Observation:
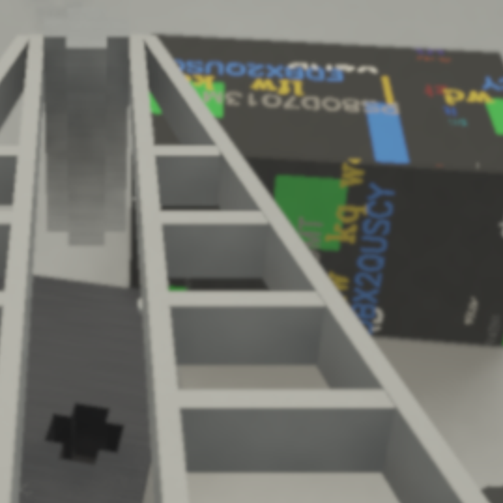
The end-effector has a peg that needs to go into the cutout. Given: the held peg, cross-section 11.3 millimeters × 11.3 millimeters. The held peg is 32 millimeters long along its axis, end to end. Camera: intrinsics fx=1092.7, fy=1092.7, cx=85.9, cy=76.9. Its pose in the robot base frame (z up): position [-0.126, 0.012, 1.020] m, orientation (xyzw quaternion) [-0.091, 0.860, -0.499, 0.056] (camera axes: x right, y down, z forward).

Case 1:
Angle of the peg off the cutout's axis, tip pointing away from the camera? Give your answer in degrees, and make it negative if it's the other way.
1
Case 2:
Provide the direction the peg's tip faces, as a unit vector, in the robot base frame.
[0.01, -0.01, -1.00]
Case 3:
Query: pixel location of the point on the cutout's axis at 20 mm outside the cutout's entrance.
[84, 343]
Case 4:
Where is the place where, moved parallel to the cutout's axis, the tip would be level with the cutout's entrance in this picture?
[87, 437]
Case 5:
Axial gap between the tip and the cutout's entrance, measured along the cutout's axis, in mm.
45 mm
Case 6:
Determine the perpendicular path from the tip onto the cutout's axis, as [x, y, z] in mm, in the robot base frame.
[0.7, -0.8, 0.0]
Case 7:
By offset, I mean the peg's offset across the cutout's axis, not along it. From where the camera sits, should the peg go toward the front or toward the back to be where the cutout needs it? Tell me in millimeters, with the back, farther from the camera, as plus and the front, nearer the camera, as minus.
+1 mm
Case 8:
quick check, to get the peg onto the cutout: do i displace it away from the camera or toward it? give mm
away from the camera, 1 mm
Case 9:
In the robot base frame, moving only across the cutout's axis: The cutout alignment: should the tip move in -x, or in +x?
+x
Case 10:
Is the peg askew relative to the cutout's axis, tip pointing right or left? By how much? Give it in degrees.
0 degrees
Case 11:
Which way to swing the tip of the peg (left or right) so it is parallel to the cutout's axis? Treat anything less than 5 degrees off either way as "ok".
ok
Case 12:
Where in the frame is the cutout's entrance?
[84, 432]
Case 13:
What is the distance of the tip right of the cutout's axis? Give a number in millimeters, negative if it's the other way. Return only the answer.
1
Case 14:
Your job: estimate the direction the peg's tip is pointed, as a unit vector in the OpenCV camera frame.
[0.00, 0.86, 0.51]
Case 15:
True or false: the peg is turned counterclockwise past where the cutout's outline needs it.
True
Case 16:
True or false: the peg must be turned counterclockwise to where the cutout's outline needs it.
False
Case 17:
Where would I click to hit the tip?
[86, 221]
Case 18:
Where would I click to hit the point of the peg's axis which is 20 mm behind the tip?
[86, 104]
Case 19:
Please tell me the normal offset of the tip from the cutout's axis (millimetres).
1
